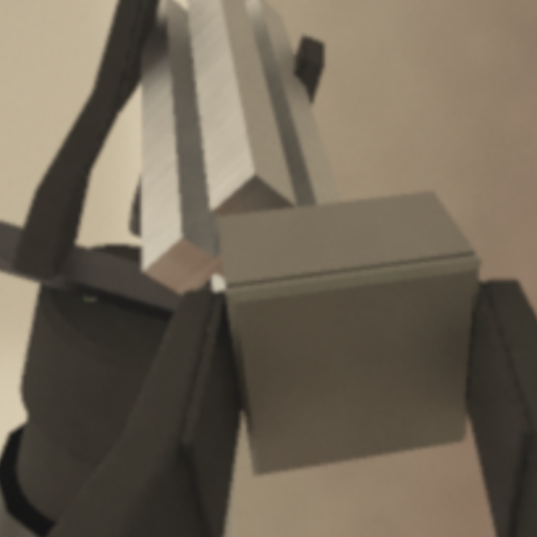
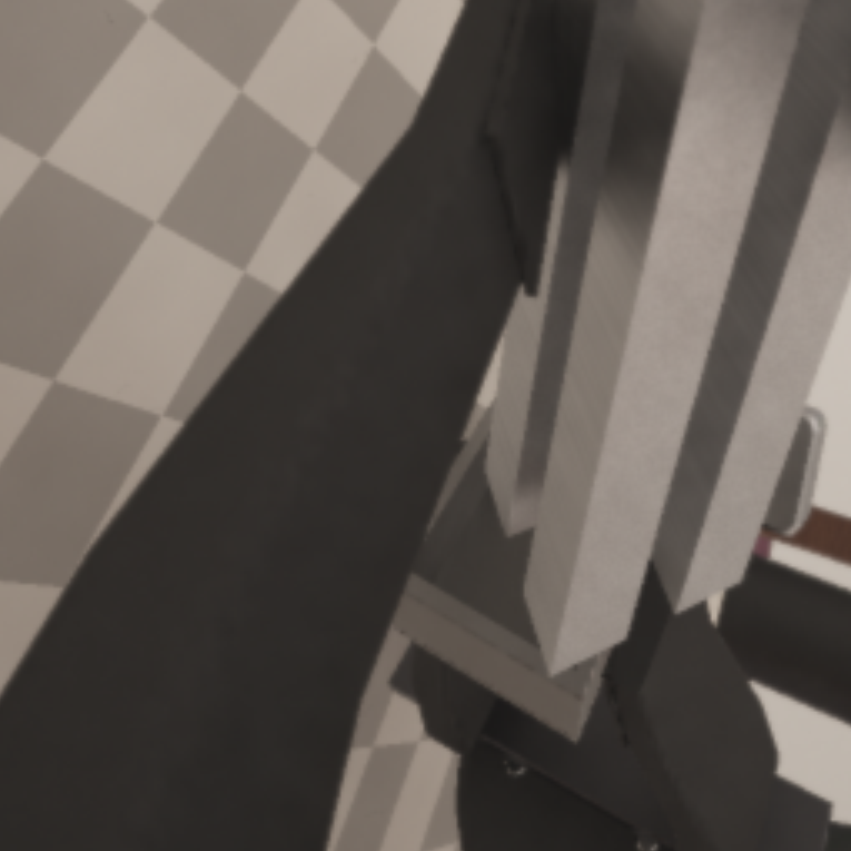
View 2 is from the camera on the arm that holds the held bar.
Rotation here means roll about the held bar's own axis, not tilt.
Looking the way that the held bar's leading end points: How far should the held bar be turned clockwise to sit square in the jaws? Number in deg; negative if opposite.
28
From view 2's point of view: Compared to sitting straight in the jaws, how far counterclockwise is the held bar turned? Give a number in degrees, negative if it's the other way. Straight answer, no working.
28
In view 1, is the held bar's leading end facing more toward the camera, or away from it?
toward
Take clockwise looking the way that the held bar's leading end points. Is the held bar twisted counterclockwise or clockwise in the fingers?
counterclockwise
